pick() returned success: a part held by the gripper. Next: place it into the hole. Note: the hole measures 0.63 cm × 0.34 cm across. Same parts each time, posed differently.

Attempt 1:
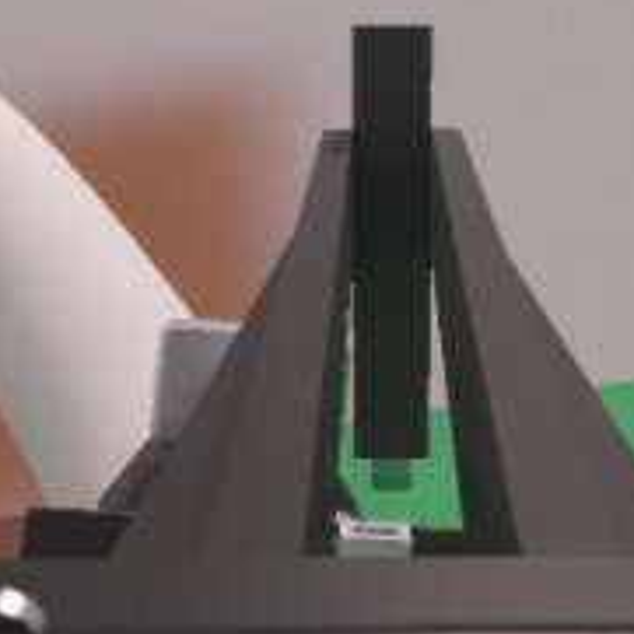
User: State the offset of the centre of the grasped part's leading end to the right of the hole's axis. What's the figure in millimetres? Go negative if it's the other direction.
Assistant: +1.8

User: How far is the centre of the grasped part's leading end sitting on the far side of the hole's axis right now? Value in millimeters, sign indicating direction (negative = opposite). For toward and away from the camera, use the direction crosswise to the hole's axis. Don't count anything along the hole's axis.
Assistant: -1.8

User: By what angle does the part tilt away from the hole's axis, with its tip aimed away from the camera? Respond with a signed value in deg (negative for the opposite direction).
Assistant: +10

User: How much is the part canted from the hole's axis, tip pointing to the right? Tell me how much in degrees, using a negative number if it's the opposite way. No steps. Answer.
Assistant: +3

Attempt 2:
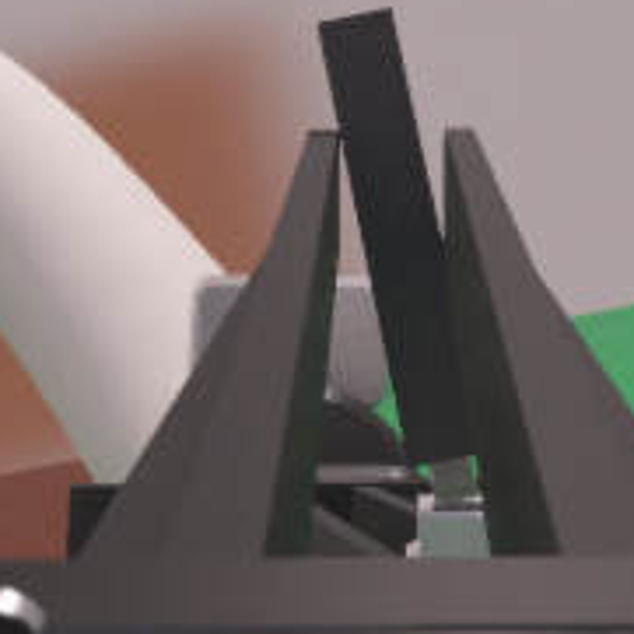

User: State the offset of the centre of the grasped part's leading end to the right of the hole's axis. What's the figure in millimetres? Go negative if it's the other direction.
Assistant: -0.1

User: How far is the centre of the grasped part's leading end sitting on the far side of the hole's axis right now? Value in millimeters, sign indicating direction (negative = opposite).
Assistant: -0.2

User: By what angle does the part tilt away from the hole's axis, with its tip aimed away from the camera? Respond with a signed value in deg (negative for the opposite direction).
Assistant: -12

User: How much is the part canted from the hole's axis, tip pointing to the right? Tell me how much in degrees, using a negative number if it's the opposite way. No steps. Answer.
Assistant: +13

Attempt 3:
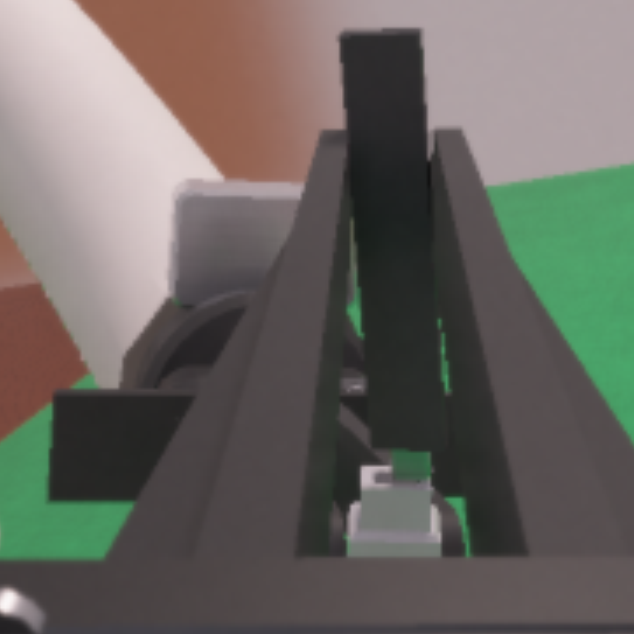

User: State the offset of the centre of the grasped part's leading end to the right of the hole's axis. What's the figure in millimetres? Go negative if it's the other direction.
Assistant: +2.1

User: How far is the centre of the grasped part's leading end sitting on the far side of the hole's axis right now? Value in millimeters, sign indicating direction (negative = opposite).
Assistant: -0.6

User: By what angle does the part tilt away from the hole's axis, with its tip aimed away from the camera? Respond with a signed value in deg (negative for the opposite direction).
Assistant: +5

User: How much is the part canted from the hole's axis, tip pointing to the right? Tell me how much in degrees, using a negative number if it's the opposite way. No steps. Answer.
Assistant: +6

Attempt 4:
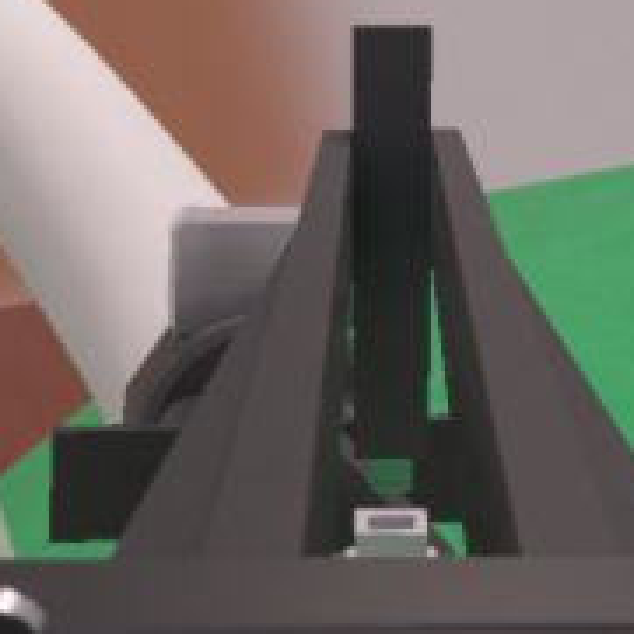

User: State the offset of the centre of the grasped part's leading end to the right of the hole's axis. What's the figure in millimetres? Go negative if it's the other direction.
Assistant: 0.0

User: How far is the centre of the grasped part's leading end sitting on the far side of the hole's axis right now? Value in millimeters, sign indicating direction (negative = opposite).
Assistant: 0.0

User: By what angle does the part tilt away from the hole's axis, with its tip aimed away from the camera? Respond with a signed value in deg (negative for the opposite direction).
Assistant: 0

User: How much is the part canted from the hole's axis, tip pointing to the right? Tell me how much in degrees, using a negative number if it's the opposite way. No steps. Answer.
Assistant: 0

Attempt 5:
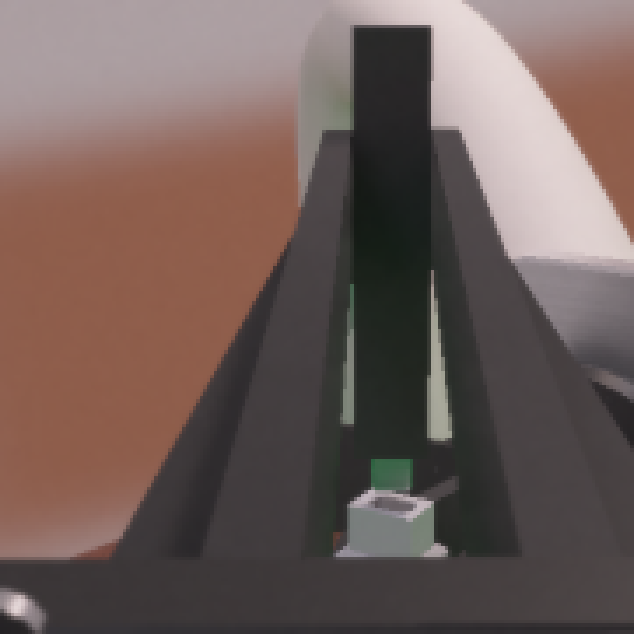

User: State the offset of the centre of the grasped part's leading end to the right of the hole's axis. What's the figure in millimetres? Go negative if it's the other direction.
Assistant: 0.0

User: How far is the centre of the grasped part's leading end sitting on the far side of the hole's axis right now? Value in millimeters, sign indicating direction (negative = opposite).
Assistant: +0.3

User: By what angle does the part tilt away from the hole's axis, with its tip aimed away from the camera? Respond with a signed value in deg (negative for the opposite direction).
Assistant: +5

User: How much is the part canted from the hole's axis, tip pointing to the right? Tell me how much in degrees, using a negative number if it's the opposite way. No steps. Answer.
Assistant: 0

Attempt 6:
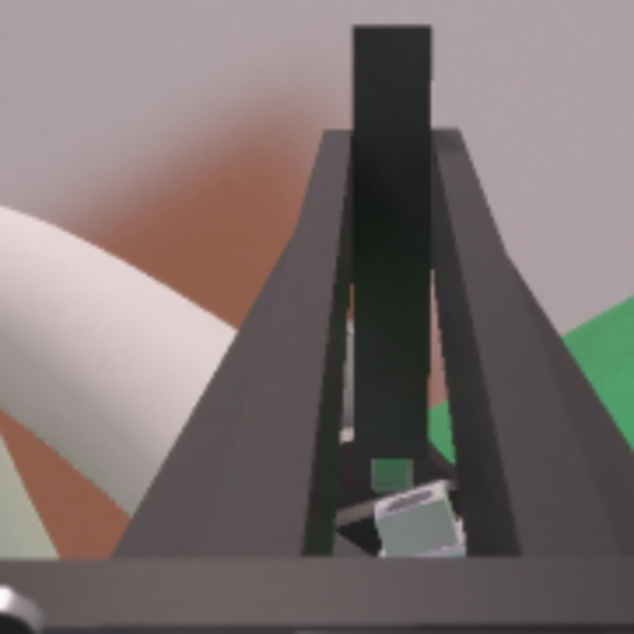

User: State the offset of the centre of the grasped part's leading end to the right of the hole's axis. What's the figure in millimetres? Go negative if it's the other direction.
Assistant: -1.8

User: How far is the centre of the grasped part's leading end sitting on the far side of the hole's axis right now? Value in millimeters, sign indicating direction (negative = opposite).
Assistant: +1.1

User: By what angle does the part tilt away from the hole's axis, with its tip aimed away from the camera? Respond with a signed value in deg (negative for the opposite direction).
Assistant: +11

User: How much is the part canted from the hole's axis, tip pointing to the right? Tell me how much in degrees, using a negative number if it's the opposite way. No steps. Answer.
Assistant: -17

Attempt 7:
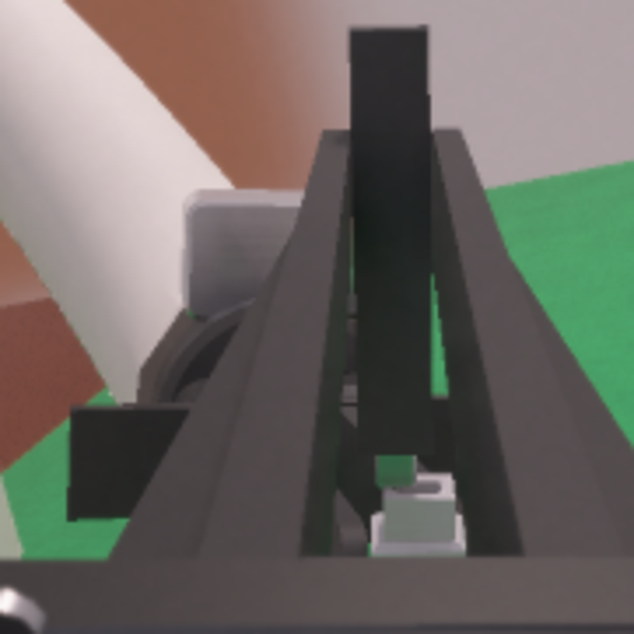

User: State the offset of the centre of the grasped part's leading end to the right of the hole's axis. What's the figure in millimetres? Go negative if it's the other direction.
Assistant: -3.0

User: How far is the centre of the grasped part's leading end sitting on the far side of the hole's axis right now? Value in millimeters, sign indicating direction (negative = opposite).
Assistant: -0.1

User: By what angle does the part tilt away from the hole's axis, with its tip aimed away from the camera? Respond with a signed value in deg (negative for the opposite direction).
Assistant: +2

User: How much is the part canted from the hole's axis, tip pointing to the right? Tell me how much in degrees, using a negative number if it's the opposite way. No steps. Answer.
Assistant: +1

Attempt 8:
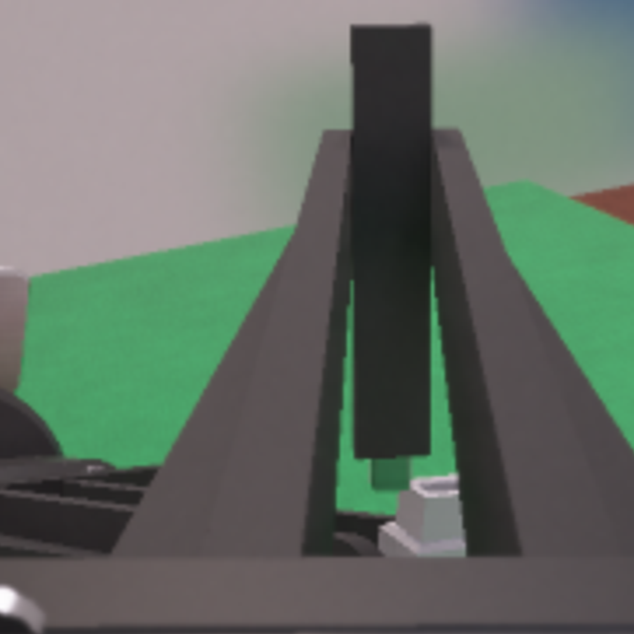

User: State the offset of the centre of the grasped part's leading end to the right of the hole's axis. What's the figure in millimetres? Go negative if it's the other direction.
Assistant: -6.9

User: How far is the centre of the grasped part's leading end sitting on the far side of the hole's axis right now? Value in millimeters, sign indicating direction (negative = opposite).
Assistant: -4.8

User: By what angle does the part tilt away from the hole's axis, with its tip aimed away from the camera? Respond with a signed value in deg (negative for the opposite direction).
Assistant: +8

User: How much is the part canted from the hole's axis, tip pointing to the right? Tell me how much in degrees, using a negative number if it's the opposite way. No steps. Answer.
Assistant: +6
